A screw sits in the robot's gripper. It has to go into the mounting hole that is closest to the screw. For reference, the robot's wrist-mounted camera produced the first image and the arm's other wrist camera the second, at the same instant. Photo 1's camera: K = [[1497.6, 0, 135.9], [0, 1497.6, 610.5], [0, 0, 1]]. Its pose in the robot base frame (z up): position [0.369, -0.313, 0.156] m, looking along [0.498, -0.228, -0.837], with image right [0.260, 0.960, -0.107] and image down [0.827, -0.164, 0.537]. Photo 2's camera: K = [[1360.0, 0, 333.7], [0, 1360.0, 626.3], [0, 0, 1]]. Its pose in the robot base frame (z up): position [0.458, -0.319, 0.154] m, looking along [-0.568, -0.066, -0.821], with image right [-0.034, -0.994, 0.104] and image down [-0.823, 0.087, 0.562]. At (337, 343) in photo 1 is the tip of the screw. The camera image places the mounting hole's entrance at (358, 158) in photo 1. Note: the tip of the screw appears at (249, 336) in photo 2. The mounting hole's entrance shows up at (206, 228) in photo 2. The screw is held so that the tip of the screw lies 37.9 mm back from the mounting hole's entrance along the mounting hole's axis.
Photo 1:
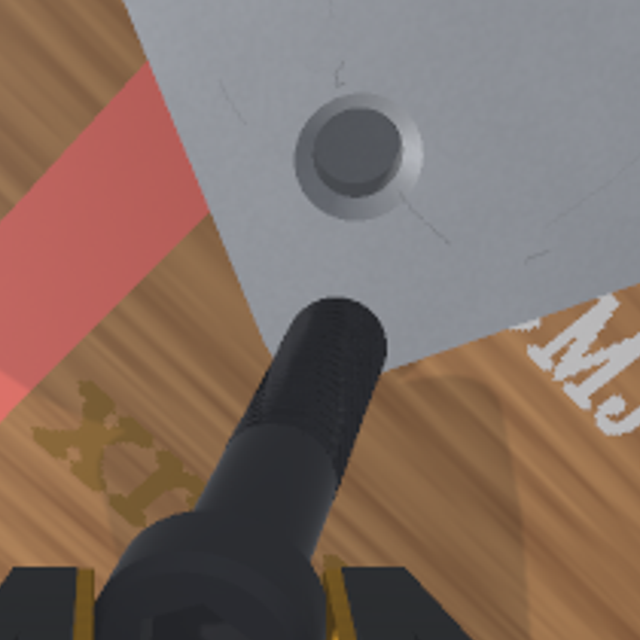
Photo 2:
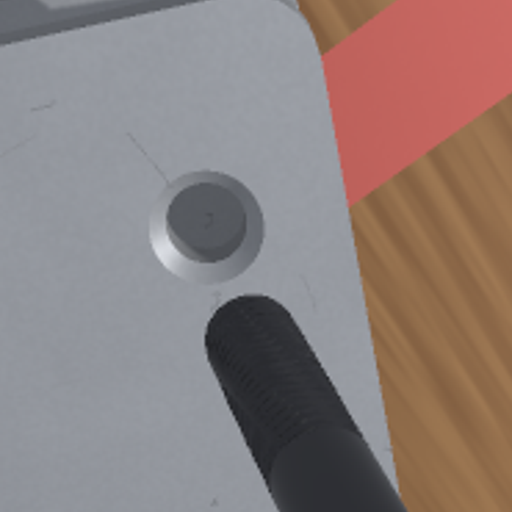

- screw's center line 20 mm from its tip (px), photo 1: (288, 454)
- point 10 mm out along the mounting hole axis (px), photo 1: (360, 189)
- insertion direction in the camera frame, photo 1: [0.11, -0.54, 0.84]
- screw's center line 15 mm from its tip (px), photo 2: (292, 419)
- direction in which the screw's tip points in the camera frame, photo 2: [-0.27, -0.58, 0.77]
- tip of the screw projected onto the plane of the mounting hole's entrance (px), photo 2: (230, 199)
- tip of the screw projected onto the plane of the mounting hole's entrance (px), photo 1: (335, 194)
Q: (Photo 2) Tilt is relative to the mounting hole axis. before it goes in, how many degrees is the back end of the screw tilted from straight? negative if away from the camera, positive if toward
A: -3°
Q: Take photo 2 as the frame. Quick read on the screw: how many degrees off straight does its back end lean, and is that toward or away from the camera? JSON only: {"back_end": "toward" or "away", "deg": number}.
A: {"back_end": "away", "deg": 3}
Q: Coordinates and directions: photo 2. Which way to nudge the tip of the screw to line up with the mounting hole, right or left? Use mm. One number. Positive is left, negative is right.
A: 3
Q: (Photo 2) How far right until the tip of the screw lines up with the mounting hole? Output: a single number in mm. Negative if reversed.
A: -3
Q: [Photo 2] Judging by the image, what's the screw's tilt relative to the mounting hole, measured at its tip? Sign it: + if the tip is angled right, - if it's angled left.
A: -9°
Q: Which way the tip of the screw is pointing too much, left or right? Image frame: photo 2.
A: It points too much to the left.
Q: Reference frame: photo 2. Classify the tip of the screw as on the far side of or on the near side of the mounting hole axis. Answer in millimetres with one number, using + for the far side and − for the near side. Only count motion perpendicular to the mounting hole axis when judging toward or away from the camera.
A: -3
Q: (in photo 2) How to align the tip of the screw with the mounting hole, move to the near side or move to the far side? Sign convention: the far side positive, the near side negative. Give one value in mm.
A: 3
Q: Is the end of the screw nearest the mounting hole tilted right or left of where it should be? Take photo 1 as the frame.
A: right
